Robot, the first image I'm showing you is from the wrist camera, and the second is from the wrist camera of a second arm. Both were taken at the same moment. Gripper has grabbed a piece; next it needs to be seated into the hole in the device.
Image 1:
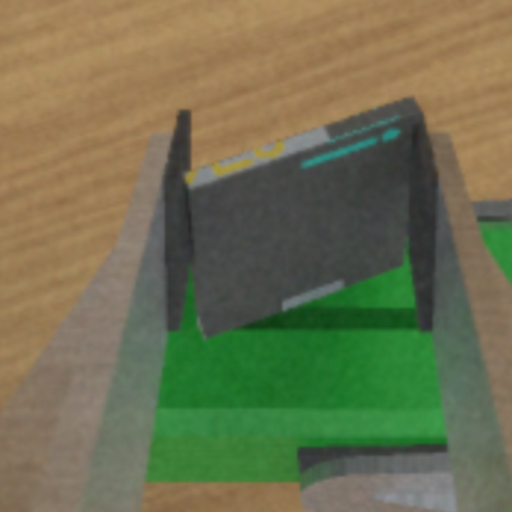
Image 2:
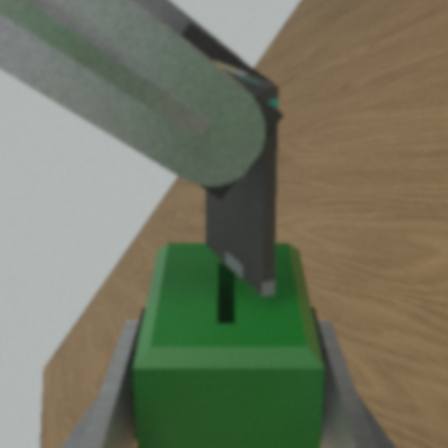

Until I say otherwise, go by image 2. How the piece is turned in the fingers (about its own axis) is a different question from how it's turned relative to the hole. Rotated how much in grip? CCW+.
+22°
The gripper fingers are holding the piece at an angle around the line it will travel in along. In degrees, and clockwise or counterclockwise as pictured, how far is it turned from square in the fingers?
22 degrees, counterclockwise
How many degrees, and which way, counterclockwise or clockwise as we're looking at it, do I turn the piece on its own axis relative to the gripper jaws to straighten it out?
22 degrees clockwise
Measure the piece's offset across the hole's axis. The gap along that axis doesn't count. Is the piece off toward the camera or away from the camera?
away from the camera
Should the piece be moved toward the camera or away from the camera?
toward the camera
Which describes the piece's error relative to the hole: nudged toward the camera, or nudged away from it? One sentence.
It's nudged away from the camera.
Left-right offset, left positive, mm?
-1.9 mm
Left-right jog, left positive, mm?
1.9 mm
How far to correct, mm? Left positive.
1.9 mm
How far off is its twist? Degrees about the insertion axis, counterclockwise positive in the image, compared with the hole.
+22
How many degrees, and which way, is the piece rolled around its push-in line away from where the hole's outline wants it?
22° counterclockwise.
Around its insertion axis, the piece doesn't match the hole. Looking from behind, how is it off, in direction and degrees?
Counter-clockwise by 22°
